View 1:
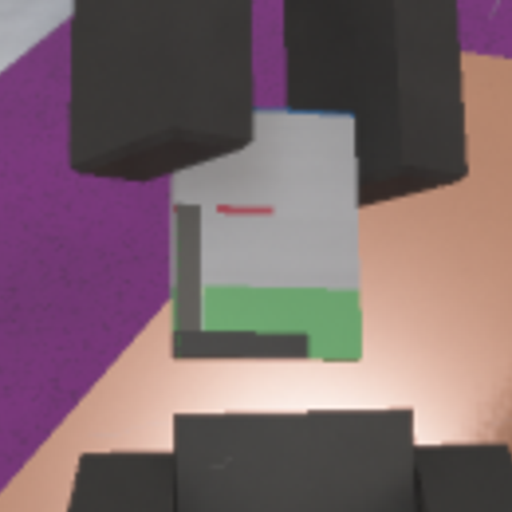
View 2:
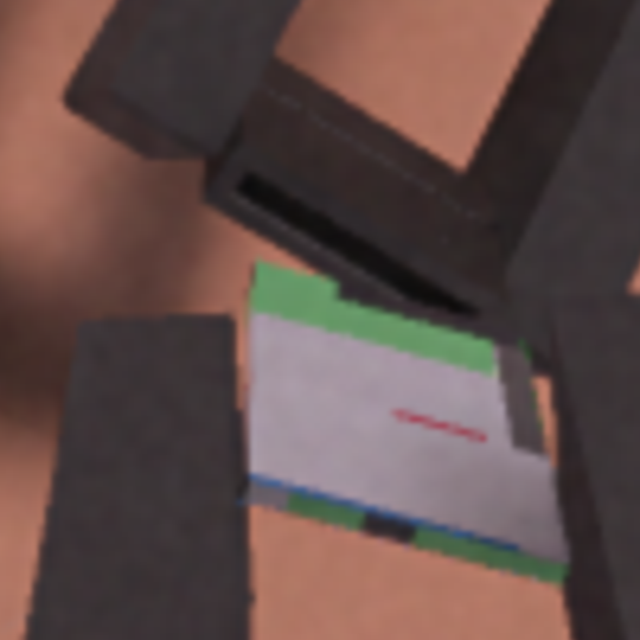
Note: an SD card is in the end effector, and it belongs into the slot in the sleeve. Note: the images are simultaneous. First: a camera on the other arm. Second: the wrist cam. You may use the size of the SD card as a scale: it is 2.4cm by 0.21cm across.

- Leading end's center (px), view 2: [386, 306]
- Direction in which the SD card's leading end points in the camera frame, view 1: [0.01, 0.96, -0.29]
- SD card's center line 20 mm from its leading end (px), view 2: [398, 438]
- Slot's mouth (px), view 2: [357, 254]

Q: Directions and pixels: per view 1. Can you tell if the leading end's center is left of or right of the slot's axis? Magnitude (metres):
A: Left, 0.0027 m

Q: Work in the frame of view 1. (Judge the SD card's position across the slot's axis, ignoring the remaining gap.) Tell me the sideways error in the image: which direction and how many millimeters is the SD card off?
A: Left, 2.7 mm
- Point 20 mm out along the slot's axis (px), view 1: [286, 249]

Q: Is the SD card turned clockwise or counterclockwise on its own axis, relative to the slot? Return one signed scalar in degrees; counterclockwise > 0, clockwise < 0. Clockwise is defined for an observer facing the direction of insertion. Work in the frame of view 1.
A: 17.1
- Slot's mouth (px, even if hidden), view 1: [292, 412]

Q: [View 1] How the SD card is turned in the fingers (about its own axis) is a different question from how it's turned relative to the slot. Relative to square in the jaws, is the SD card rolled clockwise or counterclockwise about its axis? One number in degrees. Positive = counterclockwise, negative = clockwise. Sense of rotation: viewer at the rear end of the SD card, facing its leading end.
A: -19.8
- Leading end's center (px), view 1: [269, 360]
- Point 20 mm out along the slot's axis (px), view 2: [367, 378]
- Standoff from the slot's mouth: 0.0063 m
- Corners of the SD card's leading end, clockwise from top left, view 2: [255, 258], [524, 332], [517, 353], [248, 279]
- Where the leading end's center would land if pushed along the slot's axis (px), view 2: [382, 269]
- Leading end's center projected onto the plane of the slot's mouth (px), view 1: [270, 412]
